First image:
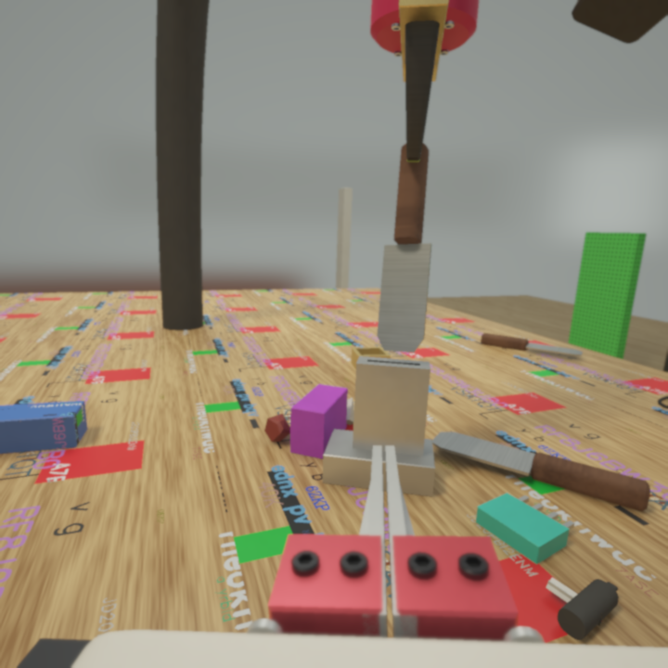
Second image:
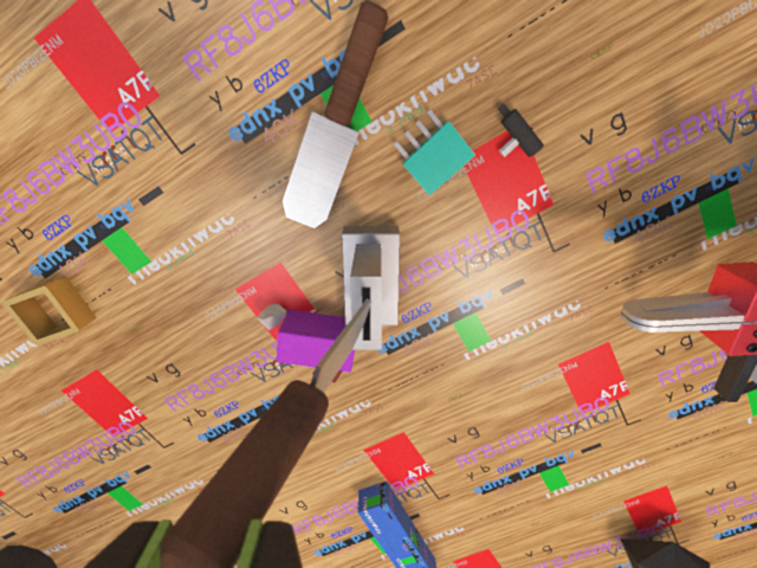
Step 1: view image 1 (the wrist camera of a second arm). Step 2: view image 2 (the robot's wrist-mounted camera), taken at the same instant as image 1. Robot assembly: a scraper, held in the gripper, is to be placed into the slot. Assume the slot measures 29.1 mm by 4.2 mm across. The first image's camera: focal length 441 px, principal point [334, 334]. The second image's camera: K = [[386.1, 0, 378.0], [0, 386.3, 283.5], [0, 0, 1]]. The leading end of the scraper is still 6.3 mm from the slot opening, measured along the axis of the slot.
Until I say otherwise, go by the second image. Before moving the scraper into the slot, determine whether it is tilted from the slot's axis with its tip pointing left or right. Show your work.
Tip at [365, 316]
50 mm back along its center line: [321, 379]
If it were straight, that would be at [361, 384]
The difference has a component of 40.5 px left
At about 2.89 px/mm, that's 40.5 / 2.89 = 14.0 mm
Its back end leans asin(14.0 / 50) = 16° that way, so its tip points right
Answer: Right
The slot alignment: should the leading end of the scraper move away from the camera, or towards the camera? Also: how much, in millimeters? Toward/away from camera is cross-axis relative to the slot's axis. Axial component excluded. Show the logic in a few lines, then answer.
The second image: tip at [365, 316], slot at [366, 314]
The first image: tip at [398, 351], slot at [393, 362]
Let g be the gap along the axis, d the offset away from the second image's camera, and s the offset to the right in the second image
s ≈ -0.4 mm
In the second image it looks 0.7 mm out along the axis: 0.47 g + 0.88 d = 0.7
In the first image it looks 6.1 mm out along the axis: 0.96 g + 0.03 d - 0.28 s = 6.1
Solving: g = 6.3 mm, d = -2.6 mm
Answer: Away, 2.6 mm
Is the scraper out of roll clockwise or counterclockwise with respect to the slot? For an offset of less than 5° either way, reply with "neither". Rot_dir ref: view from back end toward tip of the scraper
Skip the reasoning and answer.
Clockwise
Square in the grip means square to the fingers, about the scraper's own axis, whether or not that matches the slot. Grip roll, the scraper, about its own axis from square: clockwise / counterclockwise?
Clockwise
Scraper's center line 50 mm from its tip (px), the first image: [406, 261]
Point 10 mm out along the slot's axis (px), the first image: [394, 345]
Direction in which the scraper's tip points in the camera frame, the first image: [-0.09, 0.99, -0.05]
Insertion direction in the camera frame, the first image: [-0.03, 0.97, 0.23]
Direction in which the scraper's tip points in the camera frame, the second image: [0.28, -0.37, 0.89]
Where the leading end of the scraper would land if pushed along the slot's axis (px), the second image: [365, 309]
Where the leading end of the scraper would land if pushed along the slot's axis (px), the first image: [398, 362]
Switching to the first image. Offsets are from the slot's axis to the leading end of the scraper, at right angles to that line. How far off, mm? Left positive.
-2.5 mm
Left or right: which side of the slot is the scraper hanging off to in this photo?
right
